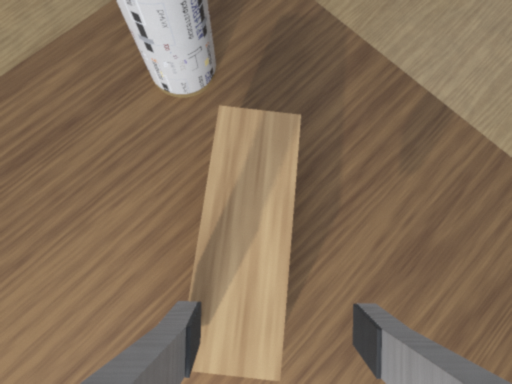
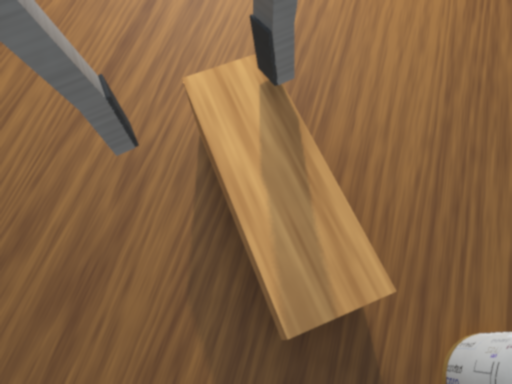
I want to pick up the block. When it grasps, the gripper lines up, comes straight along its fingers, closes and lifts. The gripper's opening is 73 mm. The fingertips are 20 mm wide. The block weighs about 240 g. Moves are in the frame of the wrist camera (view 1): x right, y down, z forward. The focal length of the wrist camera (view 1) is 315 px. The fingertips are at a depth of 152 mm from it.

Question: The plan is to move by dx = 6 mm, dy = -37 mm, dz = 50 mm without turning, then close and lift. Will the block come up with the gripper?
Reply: No.

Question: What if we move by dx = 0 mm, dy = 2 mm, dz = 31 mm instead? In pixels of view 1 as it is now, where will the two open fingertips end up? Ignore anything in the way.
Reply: (210, 302) and (336, 304)

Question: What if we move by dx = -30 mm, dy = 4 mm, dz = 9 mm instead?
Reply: (146, 323) and (289, 324)

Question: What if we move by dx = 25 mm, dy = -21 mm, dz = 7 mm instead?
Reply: (254, 273) and (397, 276)
